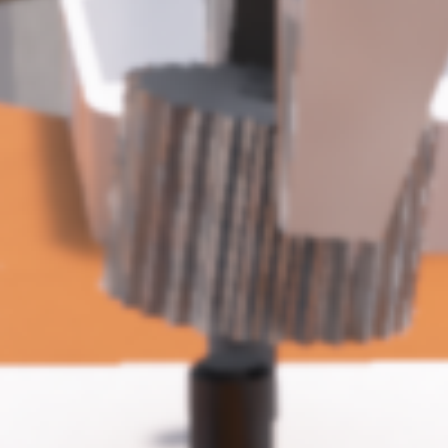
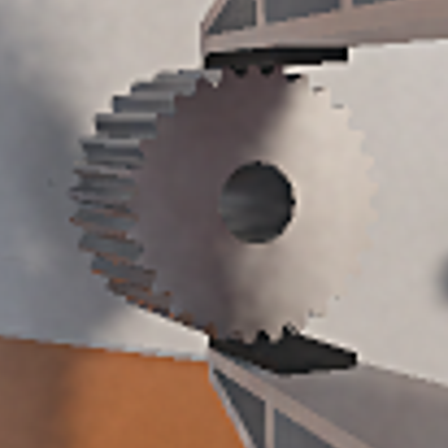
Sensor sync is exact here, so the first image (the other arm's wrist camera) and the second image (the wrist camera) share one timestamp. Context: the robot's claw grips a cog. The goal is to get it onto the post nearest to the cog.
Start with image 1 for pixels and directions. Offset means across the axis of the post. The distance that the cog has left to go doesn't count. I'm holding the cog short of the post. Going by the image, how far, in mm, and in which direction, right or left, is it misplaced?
2.4 mm, right
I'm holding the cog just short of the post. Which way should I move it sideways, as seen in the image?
Left.
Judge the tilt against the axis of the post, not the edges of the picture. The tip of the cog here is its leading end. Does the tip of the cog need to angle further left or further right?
Further right
